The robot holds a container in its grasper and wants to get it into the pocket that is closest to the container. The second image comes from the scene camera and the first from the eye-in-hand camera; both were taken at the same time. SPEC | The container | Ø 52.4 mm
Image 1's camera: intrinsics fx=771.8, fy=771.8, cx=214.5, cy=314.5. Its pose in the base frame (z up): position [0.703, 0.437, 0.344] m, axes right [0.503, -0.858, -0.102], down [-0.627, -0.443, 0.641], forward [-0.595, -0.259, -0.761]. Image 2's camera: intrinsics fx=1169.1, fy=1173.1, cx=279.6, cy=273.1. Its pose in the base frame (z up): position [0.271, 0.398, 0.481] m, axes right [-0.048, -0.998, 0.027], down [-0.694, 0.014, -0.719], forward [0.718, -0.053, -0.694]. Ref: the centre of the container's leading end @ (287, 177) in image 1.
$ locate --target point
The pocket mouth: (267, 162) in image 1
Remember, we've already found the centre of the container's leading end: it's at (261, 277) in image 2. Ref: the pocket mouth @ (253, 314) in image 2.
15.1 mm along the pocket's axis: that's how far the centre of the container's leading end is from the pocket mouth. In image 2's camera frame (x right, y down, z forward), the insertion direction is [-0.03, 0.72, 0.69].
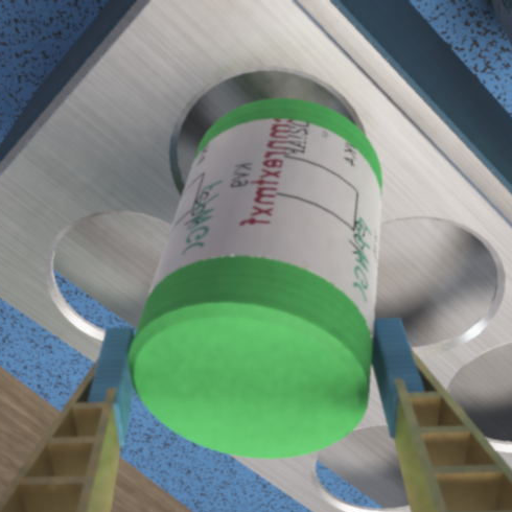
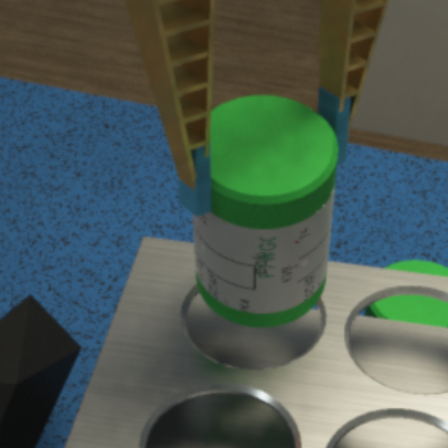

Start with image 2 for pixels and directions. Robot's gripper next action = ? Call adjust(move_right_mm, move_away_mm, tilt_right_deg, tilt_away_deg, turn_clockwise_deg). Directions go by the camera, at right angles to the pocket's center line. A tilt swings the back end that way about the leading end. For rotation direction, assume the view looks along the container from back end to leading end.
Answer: adjust(-2.7, -6.7, 0, 9, 0)
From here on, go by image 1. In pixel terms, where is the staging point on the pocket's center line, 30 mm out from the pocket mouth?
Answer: (262, 217)
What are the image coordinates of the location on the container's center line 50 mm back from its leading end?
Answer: (261, 305)
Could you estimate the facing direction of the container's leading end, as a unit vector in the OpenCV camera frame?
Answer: [0.18, -0.72, 0.67]
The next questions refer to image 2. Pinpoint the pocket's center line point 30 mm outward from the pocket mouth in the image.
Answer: (254, 261)
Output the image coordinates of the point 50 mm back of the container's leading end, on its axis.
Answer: (262, 194)
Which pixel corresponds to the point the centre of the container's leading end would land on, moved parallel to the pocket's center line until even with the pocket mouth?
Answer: (260, 303)
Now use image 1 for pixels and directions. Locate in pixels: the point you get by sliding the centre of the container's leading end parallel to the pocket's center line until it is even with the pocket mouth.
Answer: (288, 151)
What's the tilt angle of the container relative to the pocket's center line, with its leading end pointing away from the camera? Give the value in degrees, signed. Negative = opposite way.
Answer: -7
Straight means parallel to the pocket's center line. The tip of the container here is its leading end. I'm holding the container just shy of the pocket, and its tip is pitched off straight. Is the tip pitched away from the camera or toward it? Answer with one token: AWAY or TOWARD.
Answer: TOWARD
